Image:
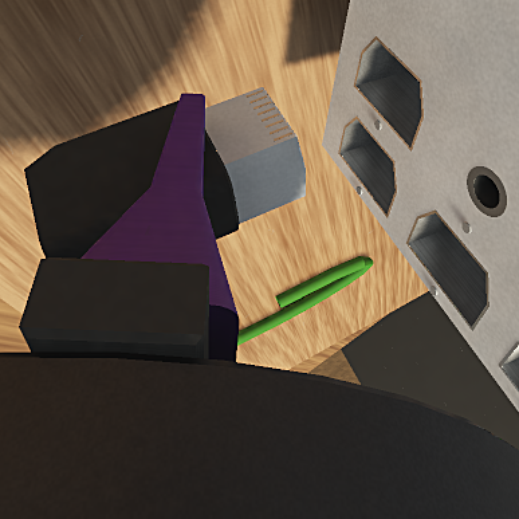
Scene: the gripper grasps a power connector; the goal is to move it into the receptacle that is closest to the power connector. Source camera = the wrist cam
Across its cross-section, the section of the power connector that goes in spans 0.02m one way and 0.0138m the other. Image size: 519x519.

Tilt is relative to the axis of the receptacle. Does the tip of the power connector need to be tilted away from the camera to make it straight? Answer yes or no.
yes
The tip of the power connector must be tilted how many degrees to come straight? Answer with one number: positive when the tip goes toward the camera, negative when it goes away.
-7°
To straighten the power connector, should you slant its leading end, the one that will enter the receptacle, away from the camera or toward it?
away
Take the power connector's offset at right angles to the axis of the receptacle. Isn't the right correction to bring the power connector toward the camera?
Yes
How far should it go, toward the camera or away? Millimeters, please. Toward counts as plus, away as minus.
+3 mm
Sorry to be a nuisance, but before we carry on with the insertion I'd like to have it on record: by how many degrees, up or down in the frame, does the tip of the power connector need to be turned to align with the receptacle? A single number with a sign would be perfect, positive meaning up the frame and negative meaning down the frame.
-6°
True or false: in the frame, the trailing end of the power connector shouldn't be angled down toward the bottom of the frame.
True
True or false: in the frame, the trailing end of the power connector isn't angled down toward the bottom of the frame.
False
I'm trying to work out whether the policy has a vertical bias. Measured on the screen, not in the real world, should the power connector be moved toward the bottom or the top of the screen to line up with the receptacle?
Top
